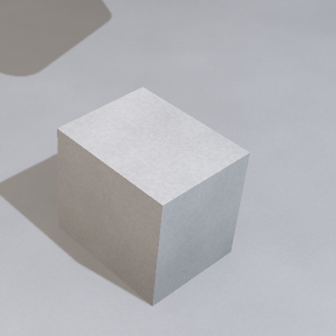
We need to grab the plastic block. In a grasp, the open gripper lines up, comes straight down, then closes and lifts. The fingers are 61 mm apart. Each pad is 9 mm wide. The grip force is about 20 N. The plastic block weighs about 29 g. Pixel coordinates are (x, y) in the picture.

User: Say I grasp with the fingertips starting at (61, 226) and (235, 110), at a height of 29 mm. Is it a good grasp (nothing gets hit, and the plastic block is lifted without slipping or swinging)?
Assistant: Yes.
